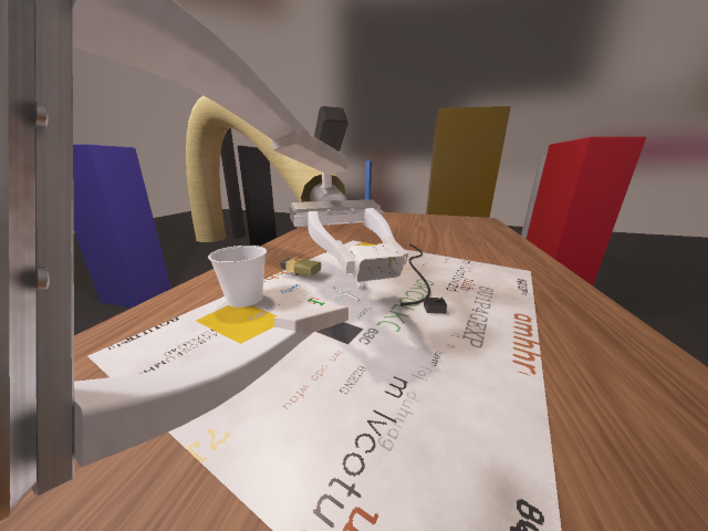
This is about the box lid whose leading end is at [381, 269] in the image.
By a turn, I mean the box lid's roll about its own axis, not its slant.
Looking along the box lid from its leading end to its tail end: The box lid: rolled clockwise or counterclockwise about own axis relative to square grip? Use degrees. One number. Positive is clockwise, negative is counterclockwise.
3

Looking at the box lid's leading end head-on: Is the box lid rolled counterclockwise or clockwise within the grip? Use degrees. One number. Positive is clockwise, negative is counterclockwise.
3
